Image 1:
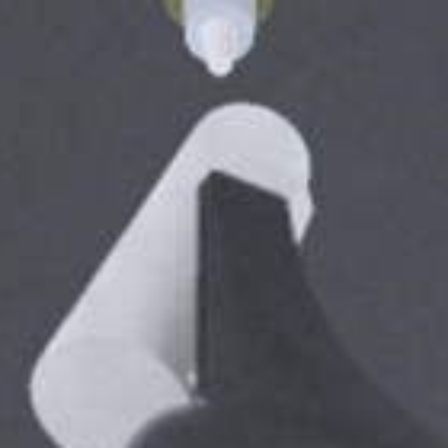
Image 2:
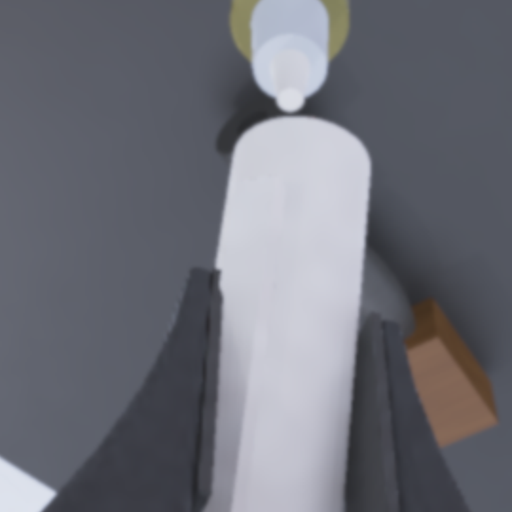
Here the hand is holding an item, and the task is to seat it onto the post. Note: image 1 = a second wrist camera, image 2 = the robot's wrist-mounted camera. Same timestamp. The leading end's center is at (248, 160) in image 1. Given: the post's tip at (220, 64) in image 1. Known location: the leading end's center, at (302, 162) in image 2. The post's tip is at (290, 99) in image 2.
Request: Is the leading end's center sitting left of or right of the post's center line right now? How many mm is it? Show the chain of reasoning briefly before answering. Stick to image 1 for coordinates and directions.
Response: Leading end at (248, 160), post at (220, 64)
Gap along the axis ≈ 20.3 mm
Pushed straight on, it lands at (244, 75)
Its miss has a component of 24.3 px right
Scale that way ≈ 7.33 px/mm
Offset = 24.3 / 7.33 = 3.3 mm
Final answer: Right, 3.3 mm
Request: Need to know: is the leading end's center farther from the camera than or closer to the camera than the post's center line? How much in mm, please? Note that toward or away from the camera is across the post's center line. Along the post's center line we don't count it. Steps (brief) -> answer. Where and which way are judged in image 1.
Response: Image 1: leading end at (248, 160), post at (220, 64)
Image 2: leading end at (302, 162), post at (290, 99)
Let g be the gap along the axis, d the offset away from image 1's camera, and s the offset to the right in image 1
s ≈ 3.3 mm
In image 1 it looks 11.9 mm out along the axis: 0.51 g + 0.86 d - 0.02 s = 11.9
In image 2 it looks 1.3 mm across the axis (right is positive): 0.99 d - 0.15 s = 1.3
Solving: g = 20.4 mm, d = 1.8 mm
Final answer: Farther, 1.8 mm
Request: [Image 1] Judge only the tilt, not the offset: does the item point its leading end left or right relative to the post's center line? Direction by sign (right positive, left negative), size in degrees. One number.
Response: +16
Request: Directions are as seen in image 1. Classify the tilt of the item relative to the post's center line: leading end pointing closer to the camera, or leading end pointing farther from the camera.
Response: Farther
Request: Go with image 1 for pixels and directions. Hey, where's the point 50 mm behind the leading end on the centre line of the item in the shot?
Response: (112, 405)
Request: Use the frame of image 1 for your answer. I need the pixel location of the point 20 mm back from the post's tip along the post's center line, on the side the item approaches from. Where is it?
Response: (221, 148)
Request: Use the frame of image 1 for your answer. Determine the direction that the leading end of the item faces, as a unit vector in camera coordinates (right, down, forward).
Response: [0.28, -0.49, 0.83]
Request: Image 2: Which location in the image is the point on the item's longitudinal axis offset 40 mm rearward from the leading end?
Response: (264, 478)
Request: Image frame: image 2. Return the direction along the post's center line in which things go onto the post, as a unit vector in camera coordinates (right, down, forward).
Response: [0.00, -0.62, 0.78]
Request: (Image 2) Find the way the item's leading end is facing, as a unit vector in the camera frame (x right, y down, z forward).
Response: [0.10, -0.82, 0.56]
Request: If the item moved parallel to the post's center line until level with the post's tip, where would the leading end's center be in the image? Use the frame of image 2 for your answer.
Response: (300, 74)
